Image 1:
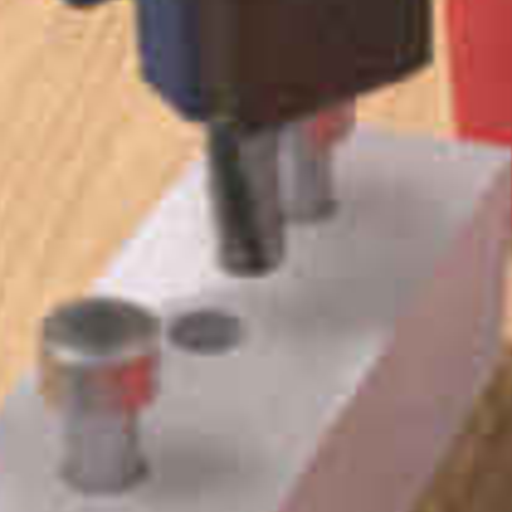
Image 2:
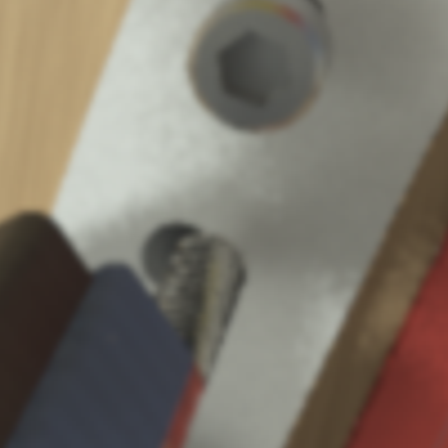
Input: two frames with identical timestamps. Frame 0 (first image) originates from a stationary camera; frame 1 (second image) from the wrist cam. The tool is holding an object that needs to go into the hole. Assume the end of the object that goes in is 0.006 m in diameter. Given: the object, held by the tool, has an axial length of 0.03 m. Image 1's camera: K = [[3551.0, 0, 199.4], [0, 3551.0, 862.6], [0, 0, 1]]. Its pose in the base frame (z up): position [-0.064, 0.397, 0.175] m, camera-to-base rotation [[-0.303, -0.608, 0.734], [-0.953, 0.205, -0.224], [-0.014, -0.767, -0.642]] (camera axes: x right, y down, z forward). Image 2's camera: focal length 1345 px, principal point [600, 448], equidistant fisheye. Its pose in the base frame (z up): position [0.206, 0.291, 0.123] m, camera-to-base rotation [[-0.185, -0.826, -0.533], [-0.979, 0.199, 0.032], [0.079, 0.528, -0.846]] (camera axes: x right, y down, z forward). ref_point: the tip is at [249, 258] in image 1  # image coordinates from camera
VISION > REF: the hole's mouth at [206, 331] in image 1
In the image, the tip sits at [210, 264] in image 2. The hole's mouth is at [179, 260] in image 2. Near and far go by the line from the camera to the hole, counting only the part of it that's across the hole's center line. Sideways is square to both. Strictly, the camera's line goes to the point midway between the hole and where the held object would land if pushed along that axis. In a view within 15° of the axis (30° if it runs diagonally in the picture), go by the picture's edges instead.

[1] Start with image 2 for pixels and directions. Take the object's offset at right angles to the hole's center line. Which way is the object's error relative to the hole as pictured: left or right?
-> Right
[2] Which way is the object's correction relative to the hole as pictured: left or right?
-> Left
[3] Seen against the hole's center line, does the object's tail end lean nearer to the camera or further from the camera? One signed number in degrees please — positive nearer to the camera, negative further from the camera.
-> -8
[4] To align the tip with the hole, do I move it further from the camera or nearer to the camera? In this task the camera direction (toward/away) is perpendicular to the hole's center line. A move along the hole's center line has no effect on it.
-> further
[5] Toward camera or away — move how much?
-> 3.4 mm away from the camera.
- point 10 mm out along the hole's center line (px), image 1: [204, 221]
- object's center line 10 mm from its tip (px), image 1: [242, 153]
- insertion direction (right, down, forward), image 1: [0.01, 0.77, 0.64]
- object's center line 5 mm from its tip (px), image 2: [195, 300]
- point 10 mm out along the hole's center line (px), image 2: [153, 315]
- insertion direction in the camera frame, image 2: [-0.08, -0.53, 0.85]
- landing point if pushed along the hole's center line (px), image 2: [222, 237]
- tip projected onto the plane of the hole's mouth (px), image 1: [250, 316]
